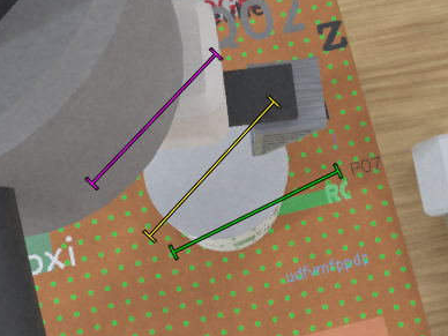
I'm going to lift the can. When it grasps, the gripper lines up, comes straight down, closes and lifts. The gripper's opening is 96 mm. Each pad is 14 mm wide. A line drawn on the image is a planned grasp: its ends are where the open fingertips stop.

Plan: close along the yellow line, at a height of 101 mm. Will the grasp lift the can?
Yes.
